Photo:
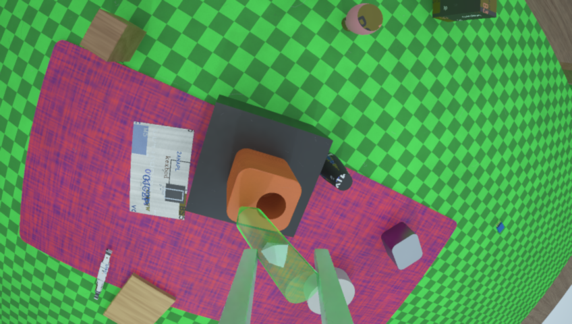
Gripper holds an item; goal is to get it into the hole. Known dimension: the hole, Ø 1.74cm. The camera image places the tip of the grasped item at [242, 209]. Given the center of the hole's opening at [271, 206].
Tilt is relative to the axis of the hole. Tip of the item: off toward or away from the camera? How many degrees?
Toward, 3°
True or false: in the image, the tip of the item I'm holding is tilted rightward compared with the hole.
False
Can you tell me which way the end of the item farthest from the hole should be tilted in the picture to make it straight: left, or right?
Left
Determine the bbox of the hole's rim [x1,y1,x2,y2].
[256, 192, 286, 219]
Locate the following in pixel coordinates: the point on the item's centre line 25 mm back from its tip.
[258, 230]
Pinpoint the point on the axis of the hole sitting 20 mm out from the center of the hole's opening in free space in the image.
[276, 223]
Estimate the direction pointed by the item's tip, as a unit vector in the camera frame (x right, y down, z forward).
[-0.44, -0.29, 0.85]
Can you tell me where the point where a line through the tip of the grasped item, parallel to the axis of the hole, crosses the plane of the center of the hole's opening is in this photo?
[241, 208]
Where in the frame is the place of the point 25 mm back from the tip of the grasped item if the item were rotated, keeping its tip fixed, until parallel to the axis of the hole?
[244, 232]
